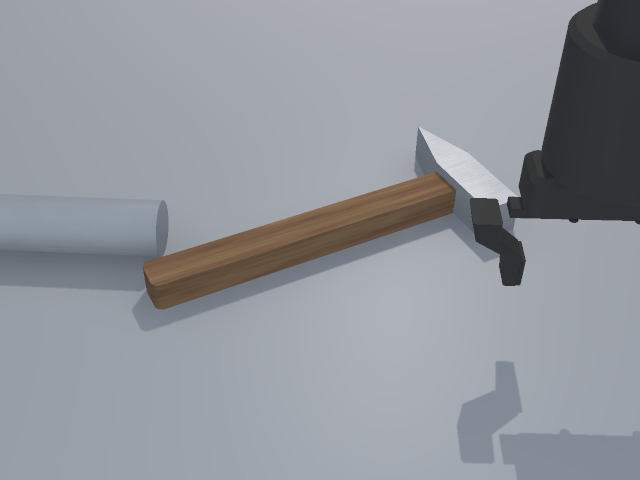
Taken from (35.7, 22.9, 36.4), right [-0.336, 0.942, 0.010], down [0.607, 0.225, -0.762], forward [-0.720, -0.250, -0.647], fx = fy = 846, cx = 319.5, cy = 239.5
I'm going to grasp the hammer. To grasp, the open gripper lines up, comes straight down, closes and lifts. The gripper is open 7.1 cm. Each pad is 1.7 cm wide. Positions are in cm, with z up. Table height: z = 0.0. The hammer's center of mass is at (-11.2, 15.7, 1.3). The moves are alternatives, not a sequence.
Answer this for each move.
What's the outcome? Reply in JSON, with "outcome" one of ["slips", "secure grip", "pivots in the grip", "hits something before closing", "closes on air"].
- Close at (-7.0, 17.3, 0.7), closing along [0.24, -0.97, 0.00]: {"outcome": "hits something before closing"}
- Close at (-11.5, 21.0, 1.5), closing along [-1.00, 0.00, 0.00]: {"outcome": "slips"}
